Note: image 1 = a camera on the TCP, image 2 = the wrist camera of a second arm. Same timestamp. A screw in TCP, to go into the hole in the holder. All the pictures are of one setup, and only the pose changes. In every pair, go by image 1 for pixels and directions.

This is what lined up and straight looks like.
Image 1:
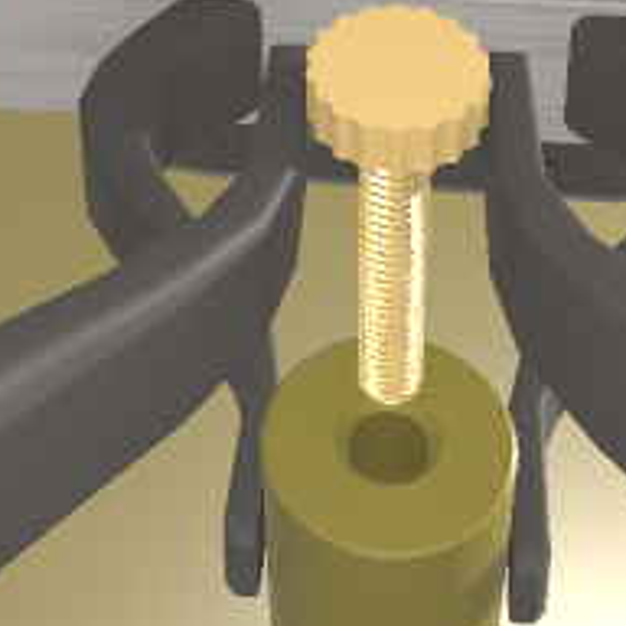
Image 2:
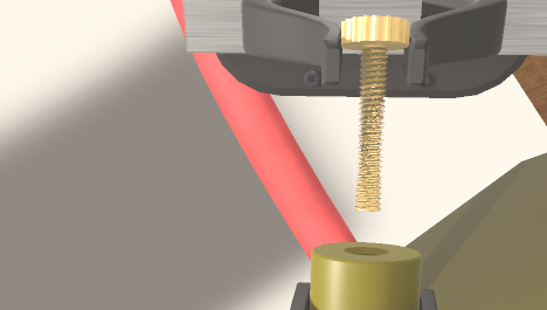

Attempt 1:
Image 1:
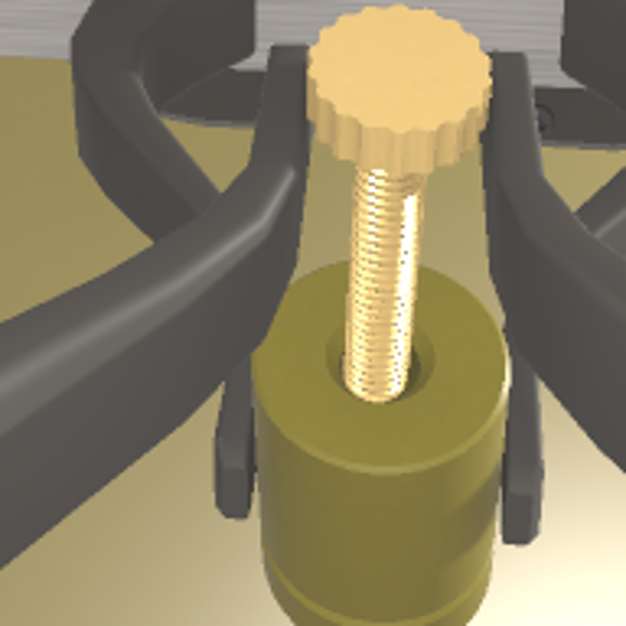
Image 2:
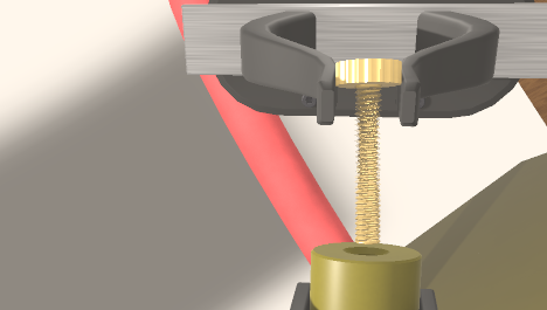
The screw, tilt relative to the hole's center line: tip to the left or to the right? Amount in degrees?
left, 2°

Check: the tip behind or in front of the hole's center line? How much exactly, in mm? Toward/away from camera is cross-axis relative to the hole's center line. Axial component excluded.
in front, 2.8 mm

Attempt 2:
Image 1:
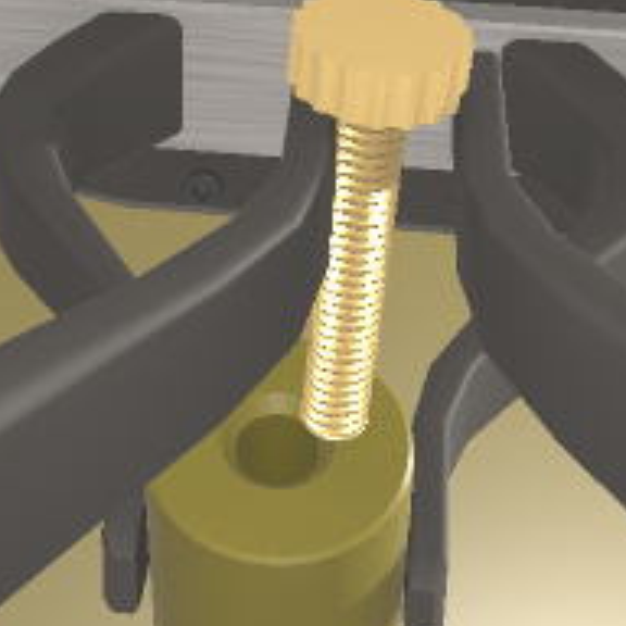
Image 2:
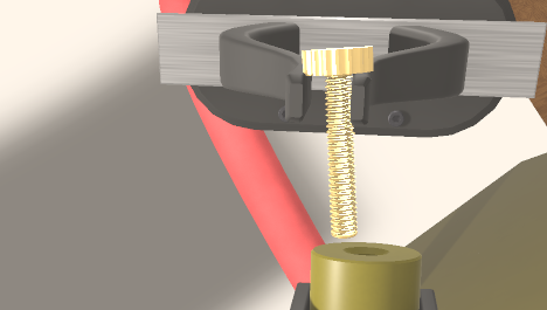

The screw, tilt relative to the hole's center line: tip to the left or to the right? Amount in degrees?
left, 4°

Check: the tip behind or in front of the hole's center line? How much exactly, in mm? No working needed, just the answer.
in front, 0.2 mm

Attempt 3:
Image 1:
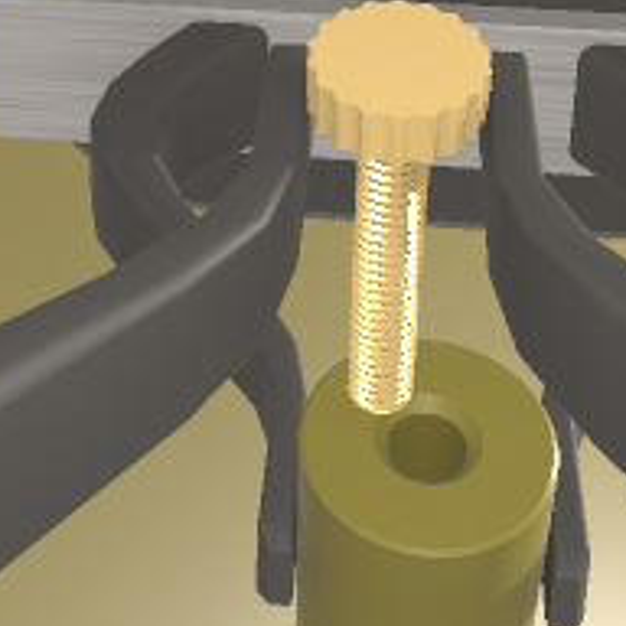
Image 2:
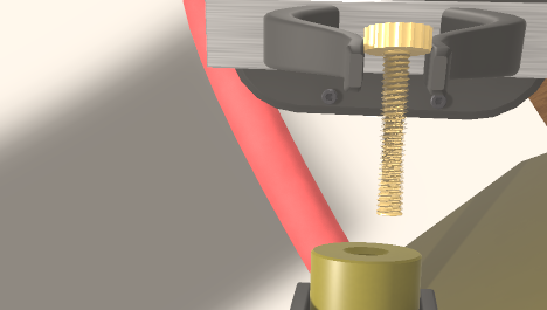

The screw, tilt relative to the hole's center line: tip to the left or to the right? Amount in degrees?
0°

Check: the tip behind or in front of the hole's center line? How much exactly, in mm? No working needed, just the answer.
in front, 1.3 mm
